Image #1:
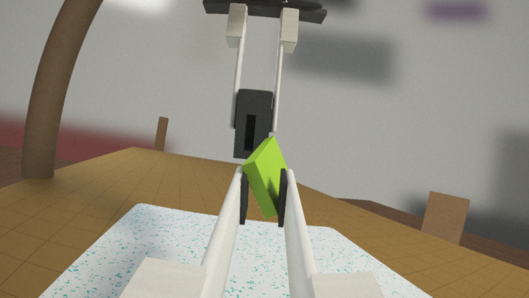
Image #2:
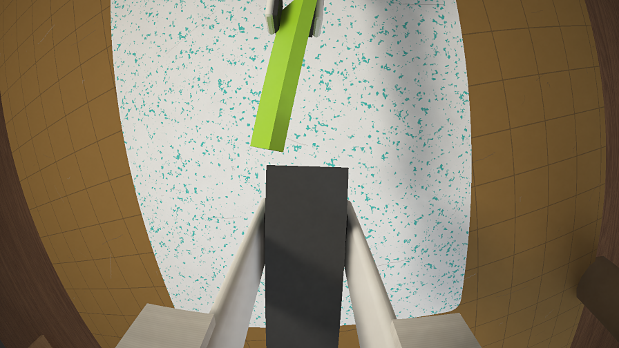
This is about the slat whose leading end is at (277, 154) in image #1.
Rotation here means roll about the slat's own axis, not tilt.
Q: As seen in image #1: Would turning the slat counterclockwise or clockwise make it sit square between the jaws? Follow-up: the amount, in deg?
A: Clockwise, 26°
